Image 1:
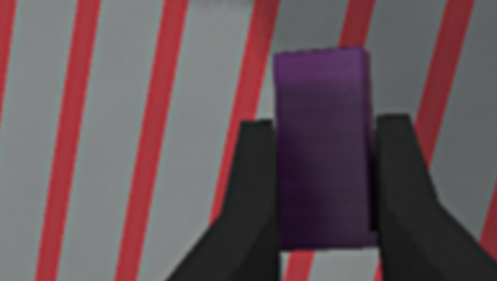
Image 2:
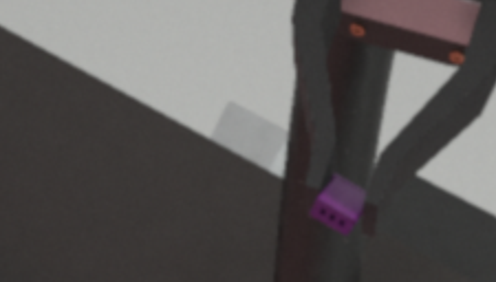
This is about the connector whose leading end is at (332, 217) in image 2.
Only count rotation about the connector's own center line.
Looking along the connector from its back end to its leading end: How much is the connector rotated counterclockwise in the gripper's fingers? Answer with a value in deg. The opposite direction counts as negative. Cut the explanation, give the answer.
15
